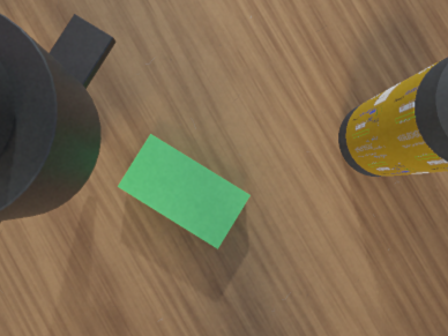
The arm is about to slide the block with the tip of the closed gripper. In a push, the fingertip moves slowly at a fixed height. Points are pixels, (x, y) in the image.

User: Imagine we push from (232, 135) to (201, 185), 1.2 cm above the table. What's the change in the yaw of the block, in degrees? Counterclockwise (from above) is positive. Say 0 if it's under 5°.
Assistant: -12
